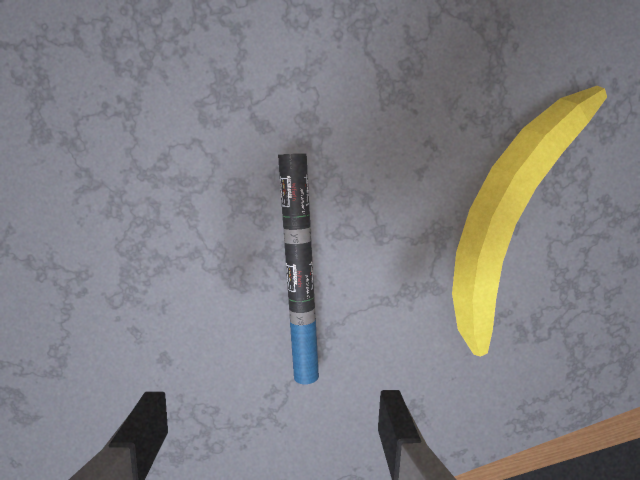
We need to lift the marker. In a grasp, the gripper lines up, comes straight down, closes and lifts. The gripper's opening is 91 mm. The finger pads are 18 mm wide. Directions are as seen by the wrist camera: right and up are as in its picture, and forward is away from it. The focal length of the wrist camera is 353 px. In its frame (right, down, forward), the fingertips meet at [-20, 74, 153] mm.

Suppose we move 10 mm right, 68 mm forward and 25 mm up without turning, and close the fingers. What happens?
It's held firmly, and lifts cleanly.

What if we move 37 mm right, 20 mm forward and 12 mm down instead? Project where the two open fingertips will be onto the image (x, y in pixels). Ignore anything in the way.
[261, 417] and [446, 415]

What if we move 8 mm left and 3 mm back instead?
[145, 415] and [361, 413]
